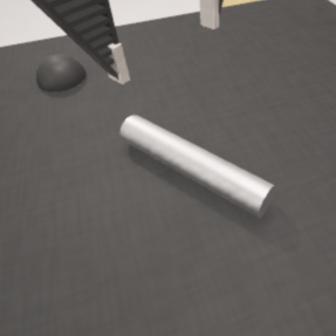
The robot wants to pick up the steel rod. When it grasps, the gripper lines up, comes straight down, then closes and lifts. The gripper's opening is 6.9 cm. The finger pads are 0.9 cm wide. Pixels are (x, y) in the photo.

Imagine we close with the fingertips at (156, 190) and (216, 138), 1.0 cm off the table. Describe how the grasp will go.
It's held firmly, and lifts cleanly.
